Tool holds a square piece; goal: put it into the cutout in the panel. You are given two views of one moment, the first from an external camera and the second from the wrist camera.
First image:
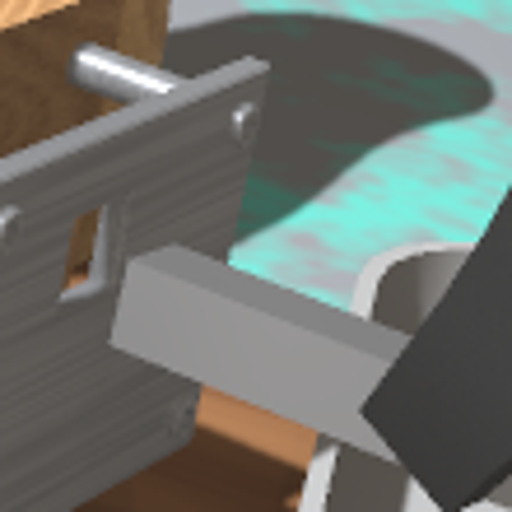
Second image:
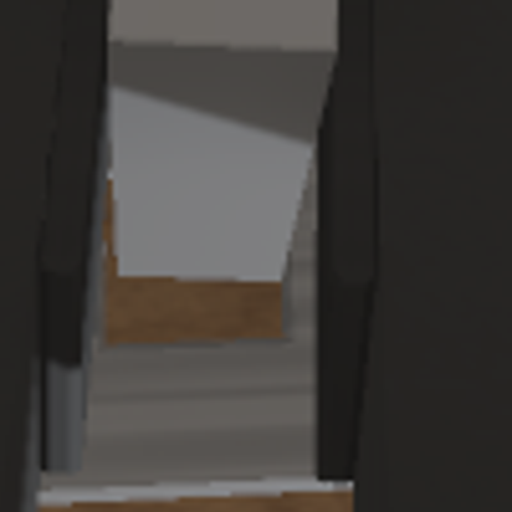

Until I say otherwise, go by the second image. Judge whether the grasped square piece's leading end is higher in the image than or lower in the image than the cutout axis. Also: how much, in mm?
Higher, 1.6 mm

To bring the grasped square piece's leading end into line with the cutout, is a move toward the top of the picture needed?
No
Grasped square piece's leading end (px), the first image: (140, 293)
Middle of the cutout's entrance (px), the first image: (94, 256)
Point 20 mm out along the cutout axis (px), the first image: (265, 326)
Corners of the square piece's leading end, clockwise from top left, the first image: (127, 258), (173, 243), (153, 327), (107, 344)
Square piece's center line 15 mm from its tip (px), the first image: (270, 345)
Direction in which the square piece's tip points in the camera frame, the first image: [-0.77, -0.31, 0.56]
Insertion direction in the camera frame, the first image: [-0.77, -0.32, 0.55]
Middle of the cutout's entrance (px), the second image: (192, 250)
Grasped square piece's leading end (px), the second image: (203, 199)
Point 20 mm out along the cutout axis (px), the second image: (197, 168)
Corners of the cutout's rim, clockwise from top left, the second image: (101, 167), (278, 160), (285, 335), (104, 343)
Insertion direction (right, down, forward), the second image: [-0.10, 0.34, 0.94]
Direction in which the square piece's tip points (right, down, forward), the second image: [-0.10, 0.33, 0.94]
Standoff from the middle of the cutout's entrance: 6.2 mm
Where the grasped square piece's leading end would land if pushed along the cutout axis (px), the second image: (201, 223)
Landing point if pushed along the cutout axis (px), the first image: (88, 271)

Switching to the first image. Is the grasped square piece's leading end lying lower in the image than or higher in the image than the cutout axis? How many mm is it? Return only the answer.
Lower, 1.7 mm
